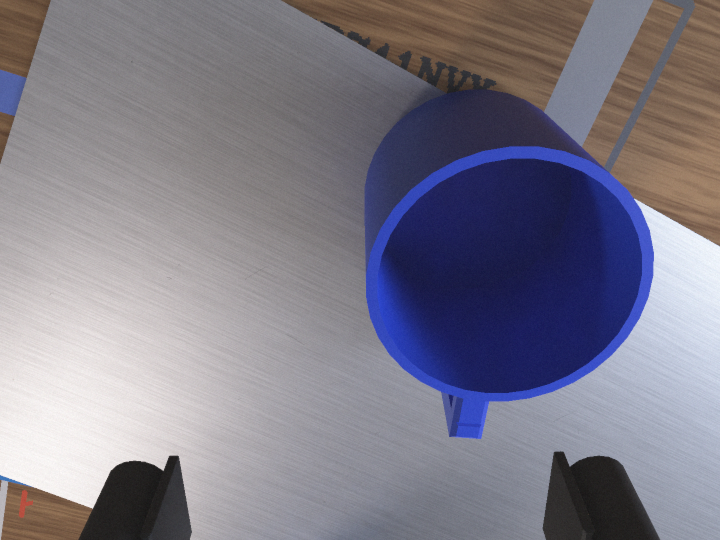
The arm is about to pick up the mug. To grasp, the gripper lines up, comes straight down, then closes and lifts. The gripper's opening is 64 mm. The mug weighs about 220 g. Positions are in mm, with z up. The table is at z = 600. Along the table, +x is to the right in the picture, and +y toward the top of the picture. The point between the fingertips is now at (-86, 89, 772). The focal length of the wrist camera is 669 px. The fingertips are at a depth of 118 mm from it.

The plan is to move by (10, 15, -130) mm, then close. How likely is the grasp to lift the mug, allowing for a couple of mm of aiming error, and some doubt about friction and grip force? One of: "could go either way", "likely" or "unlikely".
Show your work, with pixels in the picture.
Open fingertips: (299, 178) and (486, 176)
Their height above the table: 42 mm
Way in: clear.
The fingers overlap it by 38 mm from their tips.
Width at the pads: 16 mm
Once gripped, the pads press on it head-on.
Weight: about 220 g
Center of mass: (480, 241), 45 mm horizontally from the middle of where it's gripped
The pads can hold that.
Answer: likely

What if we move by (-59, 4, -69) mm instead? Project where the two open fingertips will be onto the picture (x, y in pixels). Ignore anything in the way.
(21, 292) and (261, 289)
